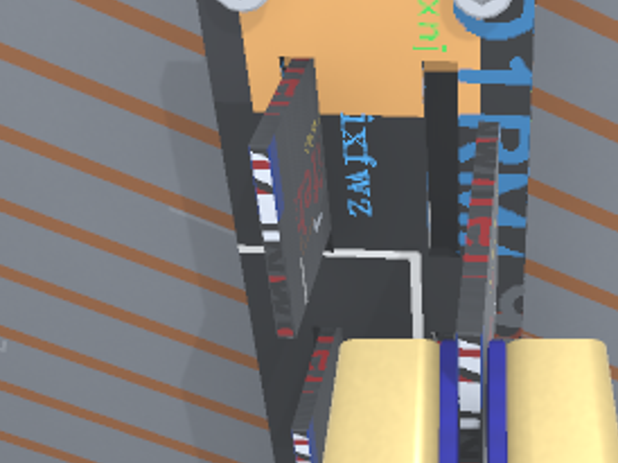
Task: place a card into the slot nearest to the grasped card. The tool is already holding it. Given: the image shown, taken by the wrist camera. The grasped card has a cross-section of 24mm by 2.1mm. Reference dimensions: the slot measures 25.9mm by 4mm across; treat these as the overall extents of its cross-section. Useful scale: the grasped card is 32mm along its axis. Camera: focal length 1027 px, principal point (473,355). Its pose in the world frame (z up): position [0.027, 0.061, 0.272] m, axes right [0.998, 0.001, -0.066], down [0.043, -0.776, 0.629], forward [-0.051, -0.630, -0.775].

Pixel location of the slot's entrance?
(442,165)
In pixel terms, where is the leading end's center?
(488,217)
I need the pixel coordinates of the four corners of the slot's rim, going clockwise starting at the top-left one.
(422,60), (457,61), (459,257), (428,256)
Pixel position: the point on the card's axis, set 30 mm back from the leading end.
(471,420)
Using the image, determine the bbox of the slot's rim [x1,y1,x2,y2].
[422, 60, 459, 257]
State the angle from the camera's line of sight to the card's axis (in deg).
36°
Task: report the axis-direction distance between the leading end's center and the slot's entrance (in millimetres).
12.5 mm
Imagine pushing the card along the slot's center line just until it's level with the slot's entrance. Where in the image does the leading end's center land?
(494,162)
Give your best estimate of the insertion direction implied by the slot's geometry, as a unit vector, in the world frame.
[0.00, 0.00, -1.00]
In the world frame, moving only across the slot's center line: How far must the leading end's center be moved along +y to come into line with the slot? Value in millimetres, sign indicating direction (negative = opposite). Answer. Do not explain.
-0.6
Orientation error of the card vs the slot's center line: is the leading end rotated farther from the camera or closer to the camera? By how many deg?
Closer, 4°
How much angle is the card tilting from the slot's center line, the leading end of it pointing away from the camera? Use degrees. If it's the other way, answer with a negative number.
-4
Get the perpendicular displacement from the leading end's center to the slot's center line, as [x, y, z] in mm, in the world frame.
[-6.2, -0.6, 0.0]
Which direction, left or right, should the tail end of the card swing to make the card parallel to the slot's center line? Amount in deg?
Left, 1°
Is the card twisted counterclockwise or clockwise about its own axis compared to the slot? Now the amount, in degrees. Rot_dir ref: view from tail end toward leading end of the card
0°
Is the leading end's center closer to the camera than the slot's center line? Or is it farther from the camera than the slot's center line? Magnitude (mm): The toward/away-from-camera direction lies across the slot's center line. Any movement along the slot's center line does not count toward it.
Closer, 1.4 mm
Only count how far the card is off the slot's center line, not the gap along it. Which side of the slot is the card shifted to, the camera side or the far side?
The camera side, 1.4 mm.
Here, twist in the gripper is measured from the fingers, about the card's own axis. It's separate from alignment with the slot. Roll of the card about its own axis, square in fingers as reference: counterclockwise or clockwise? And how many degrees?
0°
